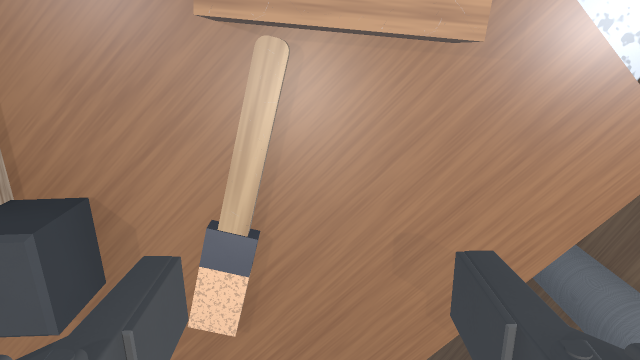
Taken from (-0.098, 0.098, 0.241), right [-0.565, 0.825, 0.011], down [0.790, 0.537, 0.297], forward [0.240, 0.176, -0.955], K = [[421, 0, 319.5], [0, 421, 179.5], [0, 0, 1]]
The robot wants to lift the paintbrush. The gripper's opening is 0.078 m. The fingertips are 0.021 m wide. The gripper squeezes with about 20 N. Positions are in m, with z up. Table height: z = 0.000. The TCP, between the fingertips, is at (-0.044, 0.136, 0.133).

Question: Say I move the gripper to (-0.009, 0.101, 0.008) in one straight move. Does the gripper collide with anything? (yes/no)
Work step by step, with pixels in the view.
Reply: Path of the gripper's tip: (319, 286) to (233, 184)
Height above the table: 0.133 m to 0.008 m
Nothing is in the way.
Answer: no

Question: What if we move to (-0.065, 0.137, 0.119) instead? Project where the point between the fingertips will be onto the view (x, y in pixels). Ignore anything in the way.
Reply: (358, 216)
